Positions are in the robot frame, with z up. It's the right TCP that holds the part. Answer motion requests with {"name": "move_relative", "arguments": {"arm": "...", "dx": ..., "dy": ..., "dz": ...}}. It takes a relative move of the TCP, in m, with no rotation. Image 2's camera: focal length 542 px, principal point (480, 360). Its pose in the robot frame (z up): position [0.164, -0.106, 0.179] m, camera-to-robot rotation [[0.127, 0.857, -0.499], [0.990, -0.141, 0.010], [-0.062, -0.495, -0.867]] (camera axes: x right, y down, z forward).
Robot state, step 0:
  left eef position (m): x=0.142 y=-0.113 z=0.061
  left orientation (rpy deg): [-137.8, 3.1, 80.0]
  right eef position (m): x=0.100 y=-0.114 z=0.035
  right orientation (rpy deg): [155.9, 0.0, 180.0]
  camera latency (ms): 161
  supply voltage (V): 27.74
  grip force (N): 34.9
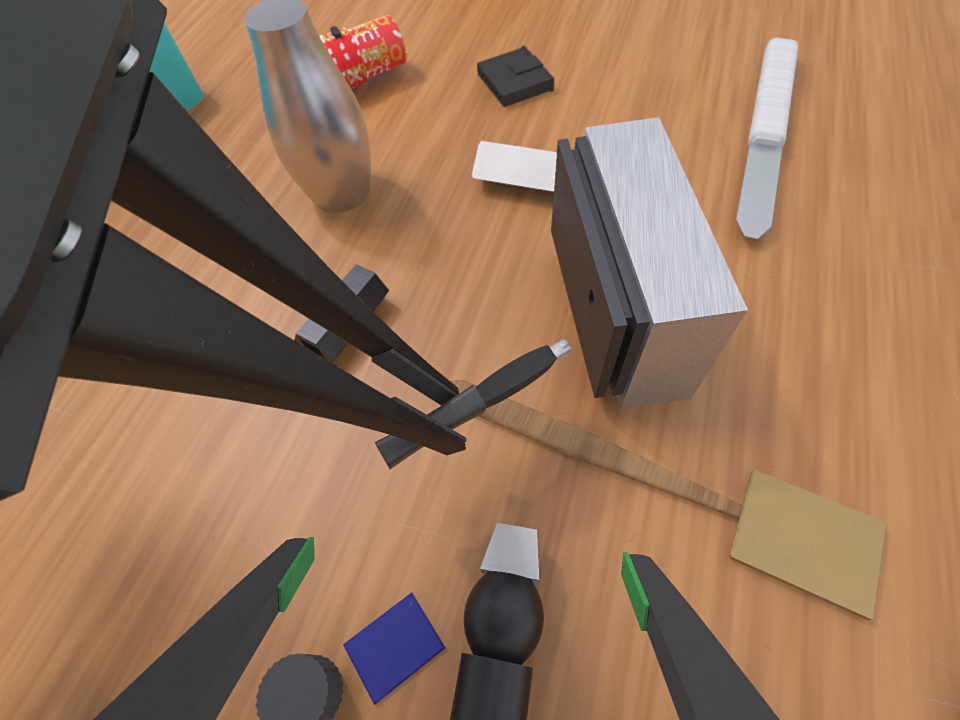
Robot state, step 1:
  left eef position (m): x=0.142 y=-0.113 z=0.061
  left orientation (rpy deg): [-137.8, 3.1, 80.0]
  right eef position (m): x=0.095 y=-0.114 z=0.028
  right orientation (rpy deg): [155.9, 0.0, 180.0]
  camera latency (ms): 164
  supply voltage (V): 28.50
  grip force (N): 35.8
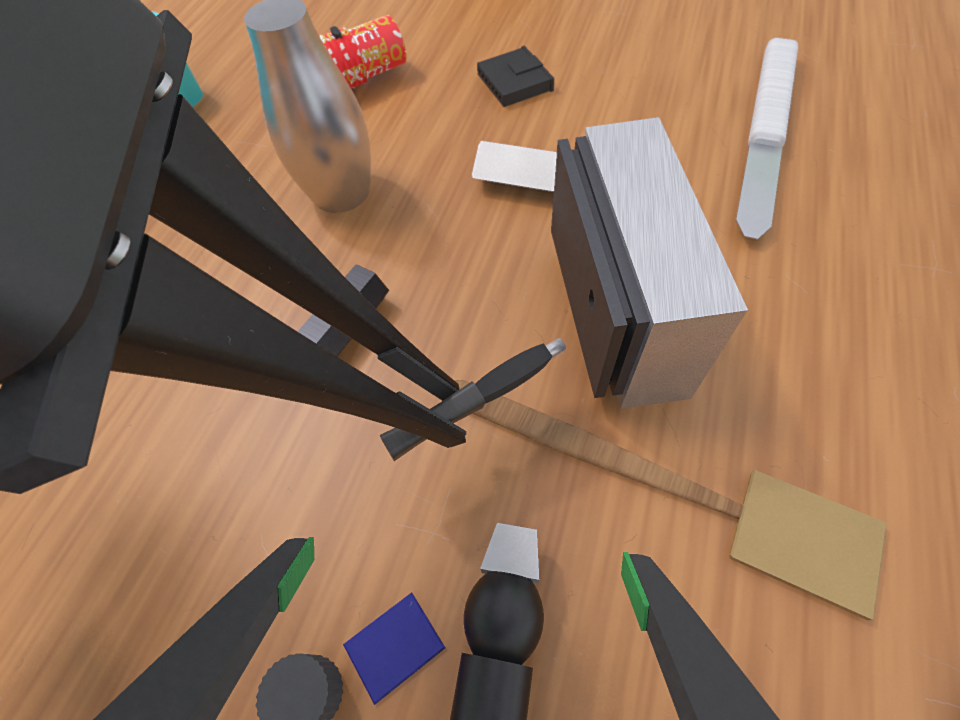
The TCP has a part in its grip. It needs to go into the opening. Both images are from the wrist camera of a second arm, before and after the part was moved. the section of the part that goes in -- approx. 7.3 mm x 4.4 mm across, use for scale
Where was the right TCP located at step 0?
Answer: x=0.100 y=-0.114 z=0.035
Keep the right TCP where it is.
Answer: {"name": "move_relative", "arguments": {"arm": "right", "dx": 0.000, "dy": 0.000, "dz": 0.000}}
